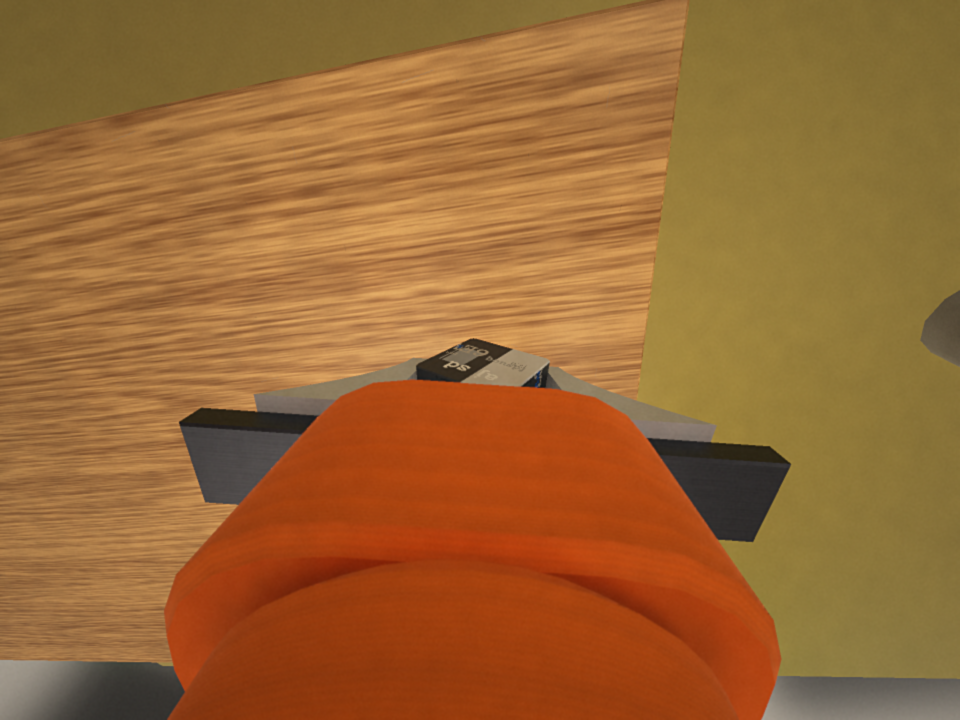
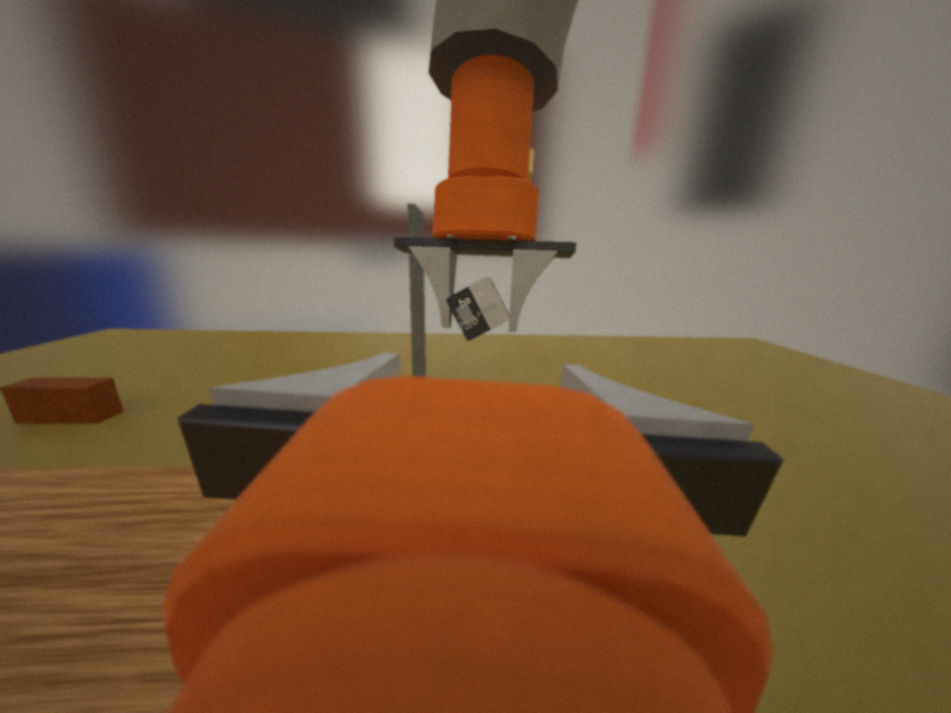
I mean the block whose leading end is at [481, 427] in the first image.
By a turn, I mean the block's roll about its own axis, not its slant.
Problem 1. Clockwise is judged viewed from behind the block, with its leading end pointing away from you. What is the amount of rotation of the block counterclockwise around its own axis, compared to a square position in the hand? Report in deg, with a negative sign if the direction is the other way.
-31
